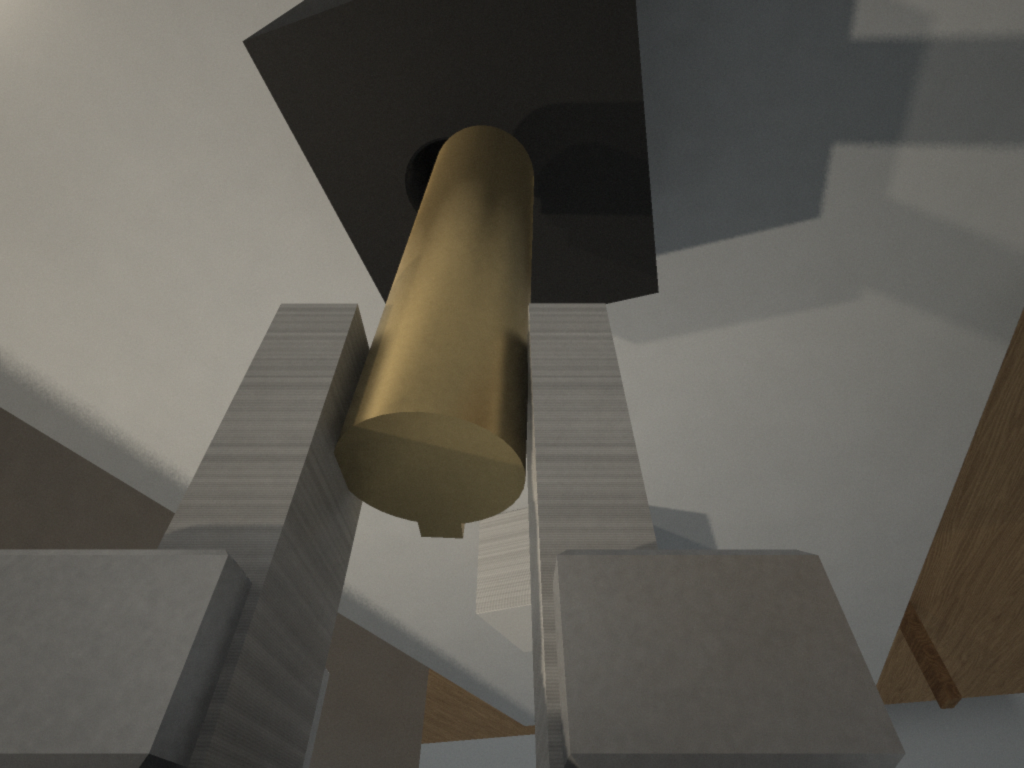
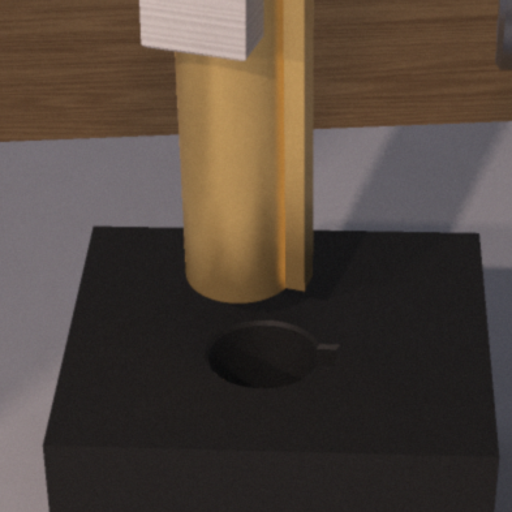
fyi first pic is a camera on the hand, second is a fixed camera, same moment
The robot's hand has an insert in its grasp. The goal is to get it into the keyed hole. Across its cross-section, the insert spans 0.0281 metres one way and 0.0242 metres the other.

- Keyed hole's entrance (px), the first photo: [452, 187]
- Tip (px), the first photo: [484, 178]
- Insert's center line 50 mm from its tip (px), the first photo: [462, 299]
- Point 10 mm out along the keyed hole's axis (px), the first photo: [449, 204]
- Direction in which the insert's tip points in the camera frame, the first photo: [0.05, -0.73, 0.69]
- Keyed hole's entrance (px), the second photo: [263, 353]
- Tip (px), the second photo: [240, 270]
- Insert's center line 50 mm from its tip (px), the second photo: [234, 72]
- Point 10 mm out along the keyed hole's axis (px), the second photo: [263, 316]
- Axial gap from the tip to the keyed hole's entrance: 14.3 mm
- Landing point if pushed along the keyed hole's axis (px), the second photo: [240, 323]
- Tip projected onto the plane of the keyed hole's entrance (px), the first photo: [486, 155]
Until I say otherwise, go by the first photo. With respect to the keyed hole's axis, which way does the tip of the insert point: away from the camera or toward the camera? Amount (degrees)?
Toward, 1°
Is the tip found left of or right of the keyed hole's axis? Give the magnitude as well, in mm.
Right, 7.7 mm
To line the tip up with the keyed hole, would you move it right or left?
Left
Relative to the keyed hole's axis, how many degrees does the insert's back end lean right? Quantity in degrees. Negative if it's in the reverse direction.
-2
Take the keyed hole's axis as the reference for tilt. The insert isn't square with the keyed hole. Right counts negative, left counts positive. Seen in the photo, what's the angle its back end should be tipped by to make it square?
-2°
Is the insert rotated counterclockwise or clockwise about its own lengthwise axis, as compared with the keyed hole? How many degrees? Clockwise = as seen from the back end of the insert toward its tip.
Clockwise, 16°
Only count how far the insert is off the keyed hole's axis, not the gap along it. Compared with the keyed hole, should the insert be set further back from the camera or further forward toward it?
Further back
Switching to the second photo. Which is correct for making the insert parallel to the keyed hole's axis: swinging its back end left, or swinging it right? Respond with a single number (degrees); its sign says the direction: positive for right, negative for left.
+1
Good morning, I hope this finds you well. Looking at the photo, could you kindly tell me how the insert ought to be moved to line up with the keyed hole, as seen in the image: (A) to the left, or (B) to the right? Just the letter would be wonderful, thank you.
B
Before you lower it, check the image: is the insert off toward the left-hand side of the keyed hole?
Yes
